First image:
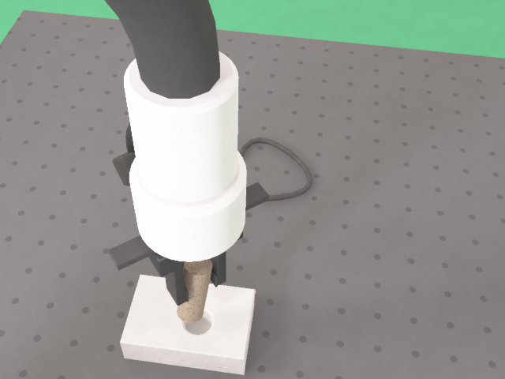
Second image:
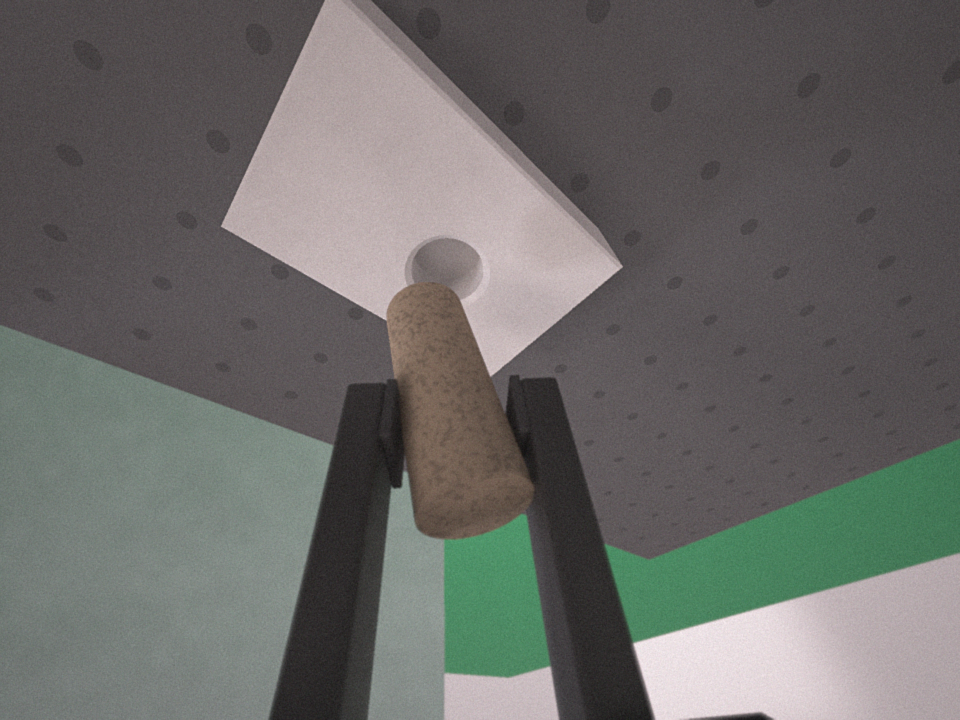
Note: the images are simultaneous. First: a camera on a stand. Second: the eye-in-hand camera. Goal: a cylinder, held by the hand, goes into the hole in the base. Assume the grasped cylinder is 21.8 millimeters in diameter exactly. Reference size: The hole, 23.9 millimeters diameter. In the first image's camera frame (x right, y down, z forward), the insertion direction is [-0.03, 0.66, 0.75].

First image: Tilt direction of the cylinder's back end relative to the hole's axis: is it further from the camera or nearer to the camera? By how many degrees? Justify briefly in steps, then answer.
If it were straight, the cylinder would be seen about 30° from end-on
It's seen about 36° from end-on
Its back end leans 36 - 30 = 6° further from the camera, so its leading end points nearer to the camera
Answer: Further, 6 degrees
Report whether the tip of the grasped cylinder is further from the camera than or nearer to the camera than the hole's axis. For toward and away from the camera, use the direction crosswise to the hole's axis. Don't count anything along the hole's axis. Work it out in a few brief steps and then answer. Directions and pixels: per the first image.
The first image: leading end at (190, 311), hole at (198, 320)
The second image: leading end at (425, 315), hole at (447, 275)
Let g be the gap along the axis, d the offset away from the first image's camera, and s the offset to the right in the first image
s ≈ -6.0 mm
In the first image it looks 7.8 mm out along the axis: 0.49 g + 0.87 d + 0.01 s = 7.8
In the second image it looks 11.2 mm out along the axis: 0.52 g - 0.79 d + 0.34 s = 11.2
Solving: g = 21.1 mm, d = -2.9 mm
Answer: Nearer
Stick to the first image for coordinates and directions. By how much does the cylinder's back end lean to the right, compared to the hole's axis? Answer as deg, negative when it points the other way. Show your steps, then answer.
Leading end at (190, 311)
50 mm back along its center line: (196, 272)
If it were straight, that would be at (187, 278)
The difference has a component of 10.3 px to the right
At about 1.32 px/mm, that's 10.3 / 1.32 = 7.8 mm
Its back end leans asin(7.8 / 50) = 9° that way, so its leading end points to the left
Answer: 9
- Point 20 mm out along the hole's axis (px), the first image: (197, 308)
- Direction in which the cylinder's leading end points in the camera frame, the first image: [-0.17, 0.73, 0.66]
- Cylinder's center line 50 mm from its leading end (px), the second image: (463, 460)
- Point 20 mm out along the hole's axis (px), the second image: (448, 311)
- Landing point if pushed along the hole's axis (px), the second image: (427, 275)
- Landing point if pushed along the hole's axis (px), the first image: (191, 324)
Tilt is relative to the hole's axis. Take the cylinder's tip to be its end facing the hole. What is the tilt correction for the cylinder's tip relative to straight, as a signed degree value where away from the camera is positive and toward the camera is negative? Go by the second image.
-2°
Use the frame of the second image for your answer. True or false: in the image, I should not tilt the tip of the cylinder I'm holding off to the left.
True
